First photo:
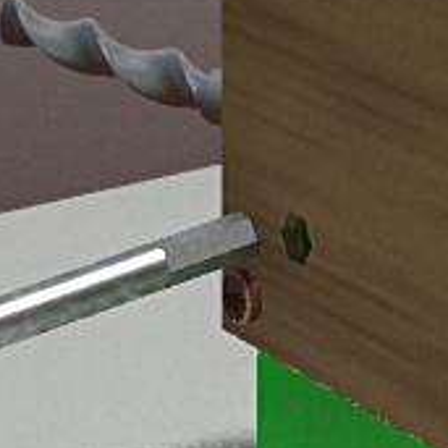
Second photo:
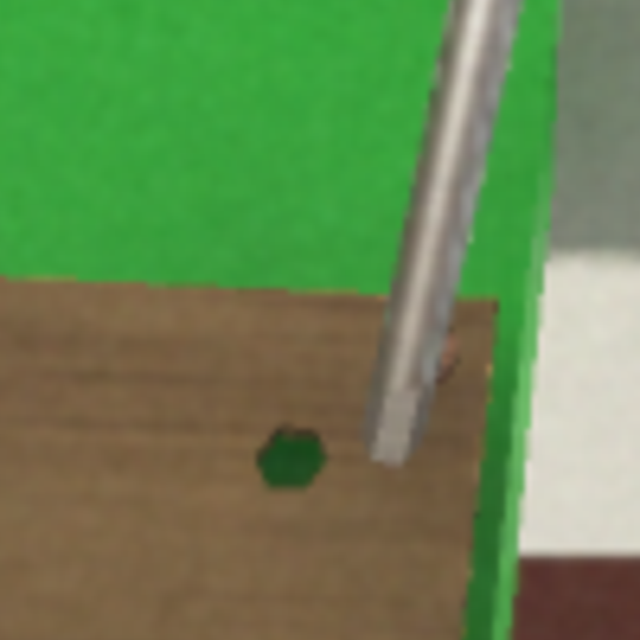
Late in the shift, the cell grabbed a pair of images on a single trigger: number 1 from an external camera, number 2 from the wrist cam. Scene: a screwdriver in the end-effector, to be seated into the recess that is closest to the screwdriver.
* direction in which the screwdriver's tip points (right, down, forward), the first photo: [0.87, -0.33, 0.36]
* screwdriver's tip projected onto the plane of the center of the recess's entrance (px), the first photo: (256, 231)

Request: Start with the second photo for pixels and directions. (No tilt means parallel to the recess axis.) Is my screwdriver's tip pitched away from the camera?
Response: No.

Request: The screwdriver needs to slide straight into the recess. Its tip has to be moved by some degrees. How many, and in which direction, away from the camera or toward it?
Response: 10 degrees, away from the camera.
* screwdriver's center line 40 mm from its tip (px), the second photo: (466, 91)
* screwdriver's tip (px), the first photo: (250, 232)
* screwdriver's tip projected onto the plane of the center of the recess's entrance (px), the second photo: (390, 445)
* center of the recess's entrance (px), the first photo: (296, 238)
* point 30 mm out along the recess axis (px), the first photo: (25, 290)
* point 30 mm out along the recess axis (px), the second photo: (266, 277)
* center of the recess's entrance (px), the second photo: (291, 458)
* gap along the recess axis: 0.7 mm

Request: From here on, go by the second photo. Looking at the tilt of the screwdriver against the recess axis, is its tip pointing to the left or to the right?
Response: left
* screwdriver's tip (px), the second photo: (390, 441)
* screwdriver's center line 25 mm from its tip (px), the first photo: (21, 314)

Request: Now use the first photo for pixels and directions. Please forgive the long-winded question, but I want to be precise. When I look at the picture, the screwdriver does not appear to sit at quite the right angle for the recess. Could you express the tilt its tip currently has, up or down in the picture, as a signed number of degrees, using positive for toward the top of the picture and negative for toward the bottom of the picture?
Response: +9°

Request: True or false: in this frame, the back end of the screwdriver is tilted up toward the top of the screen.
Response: False
